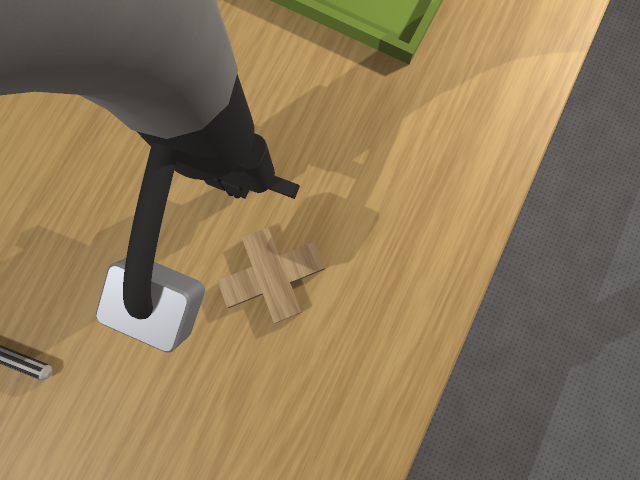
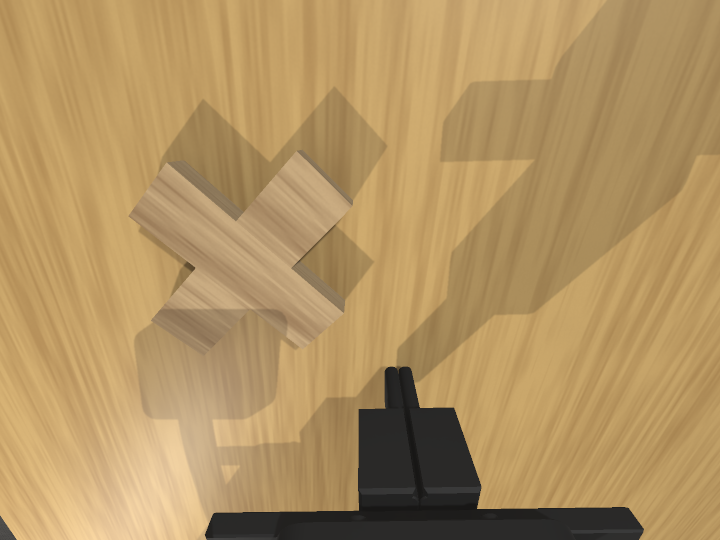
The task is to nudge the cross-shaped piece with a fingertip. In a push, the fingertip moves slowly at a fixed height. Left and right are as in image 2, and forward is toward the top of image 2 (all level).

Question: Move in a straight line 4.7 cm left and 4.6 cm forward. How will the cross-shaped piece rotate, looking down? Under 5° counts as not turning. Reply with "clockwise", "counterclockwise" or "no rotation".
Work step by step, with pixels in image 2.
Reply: The push goes from [397, 384] to [282, 291].
In image 2, it goes mostly left.
The center of mass is at [248, 262].
The push's line passes through the center of mass.
Pushing left, through the center of mass, slides it with almost no turn.
Answer: no rotation
